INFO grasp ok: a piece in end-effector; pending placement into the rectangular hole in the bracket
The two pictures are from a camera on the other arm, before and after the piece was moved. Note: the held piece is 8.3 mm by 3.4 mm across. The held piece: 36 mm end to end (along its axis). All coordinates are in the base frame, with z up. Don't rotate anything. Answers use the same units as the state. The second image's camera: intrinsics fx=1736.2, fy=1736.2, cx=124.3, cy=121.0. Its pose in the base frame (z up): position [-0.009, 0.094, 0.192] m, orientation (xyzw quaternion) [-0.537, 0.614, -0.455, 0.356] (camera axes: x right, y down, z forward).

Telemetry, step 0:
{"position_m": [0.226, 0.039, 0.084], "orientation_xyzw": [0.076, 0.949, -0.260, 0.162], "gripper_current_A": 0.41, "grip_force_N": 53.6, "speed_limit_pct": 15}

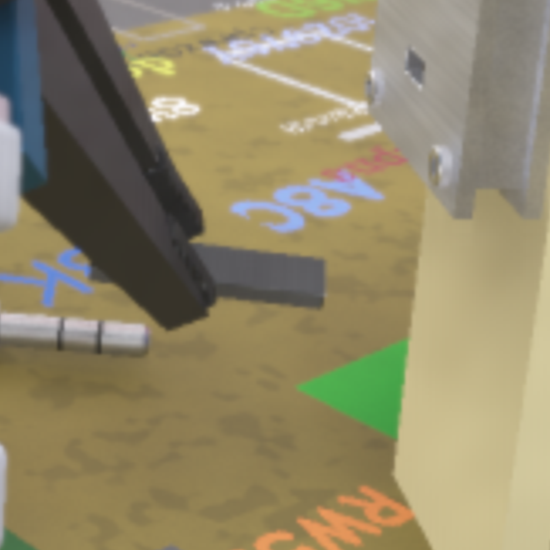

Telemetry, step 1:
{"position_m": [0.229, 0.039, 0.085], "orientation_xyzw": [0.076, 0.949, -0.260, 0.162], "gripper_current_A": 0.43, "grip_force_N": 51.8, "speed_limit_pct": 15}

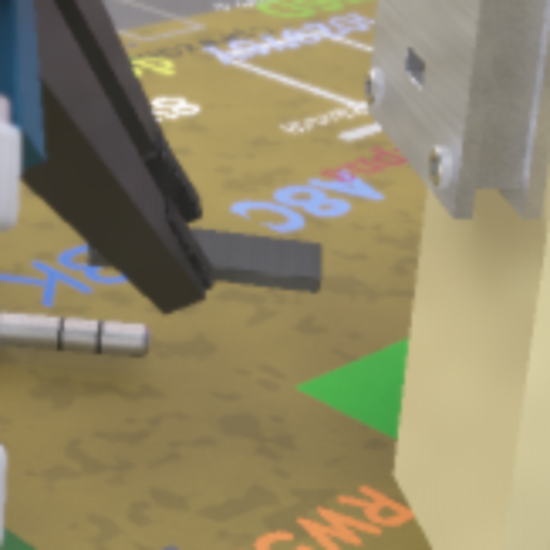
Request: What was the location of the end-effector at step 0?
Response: [0.226, 0.039, 0.084]
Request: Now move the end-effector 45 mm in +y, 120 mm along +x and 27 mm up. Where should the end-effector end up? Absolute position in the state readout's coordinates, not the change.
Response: [0.349, 0.084, 0.112]
